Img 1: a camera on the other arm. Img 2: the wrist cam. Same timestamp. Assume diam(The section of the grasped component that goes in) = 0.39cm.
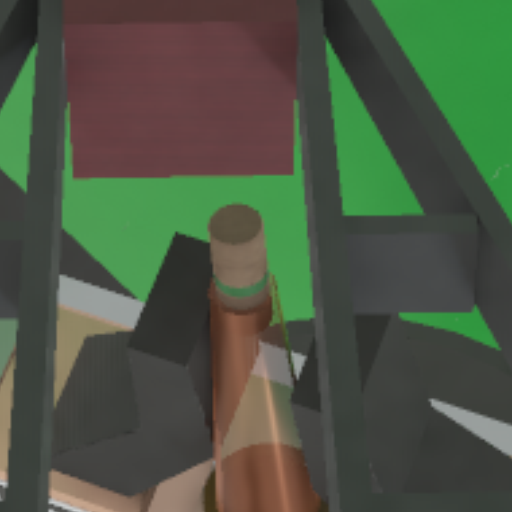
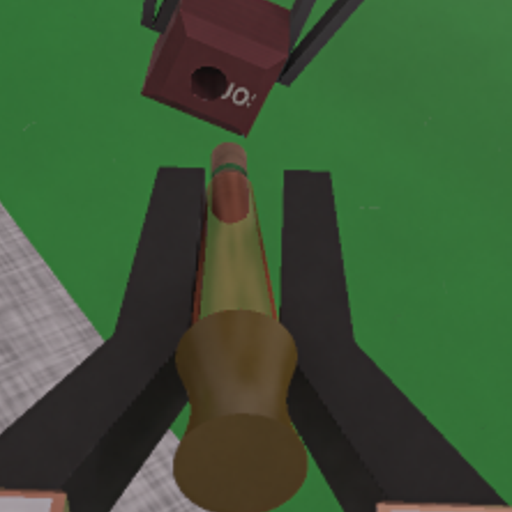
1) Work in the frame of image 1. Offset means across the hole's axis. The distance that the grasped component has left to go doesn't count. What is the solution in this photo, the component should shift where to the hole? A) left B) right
A
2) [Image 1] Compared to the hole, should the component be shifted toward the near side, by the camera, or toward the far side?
Toward the near side, 1.4 mm.
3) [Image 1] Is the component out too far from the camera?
Yes
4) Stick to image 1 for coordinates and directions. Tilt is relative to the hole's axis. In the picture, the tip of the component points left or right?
left
